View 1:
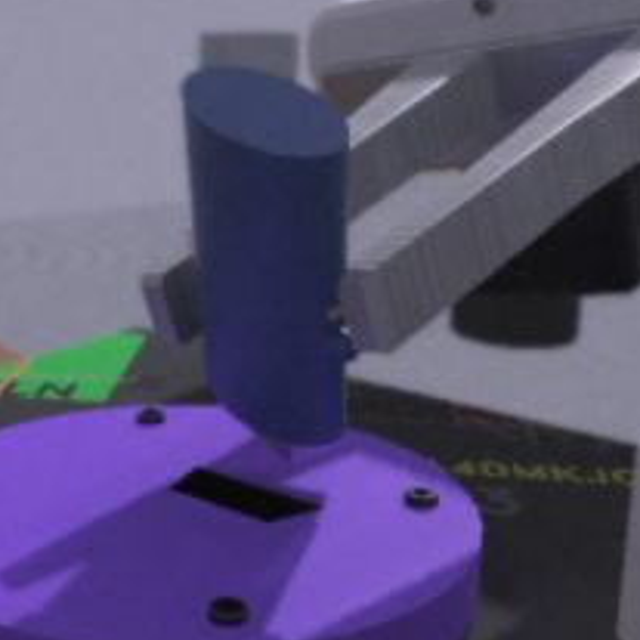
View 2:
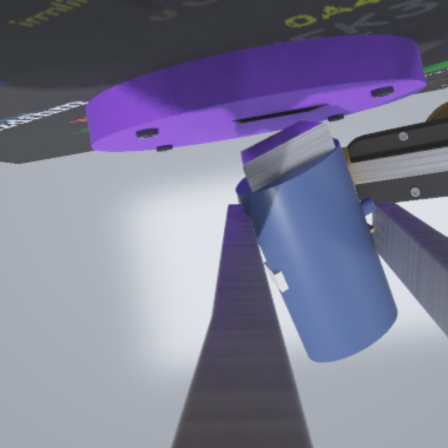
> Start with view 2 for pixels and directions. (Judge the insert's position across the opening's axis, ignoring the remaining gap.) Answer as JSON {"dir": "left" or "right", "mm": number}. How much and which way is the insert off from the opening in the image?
{"dir": "left", "mm": 1.3}

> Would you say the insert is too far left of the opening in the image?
Yes

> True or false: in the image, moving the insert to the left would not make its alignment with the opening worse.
False

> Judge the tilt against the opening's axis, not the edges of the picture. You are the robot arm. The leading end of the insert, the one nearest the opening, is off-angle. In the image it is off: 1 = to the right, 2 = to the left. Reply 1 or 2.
2

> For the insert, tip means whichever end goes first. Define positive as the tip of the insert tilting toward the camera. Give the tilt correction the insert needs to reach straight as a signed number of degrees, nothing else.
-25.3

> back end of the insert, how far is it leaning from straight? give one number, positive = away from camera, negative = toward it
+25.3°

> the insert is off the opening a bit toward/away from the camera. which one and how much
toward, 13.3 mm

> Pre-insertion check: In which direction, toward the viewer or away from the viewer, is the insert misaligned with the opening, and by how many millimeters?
Toward the viewer, 13.3 mm
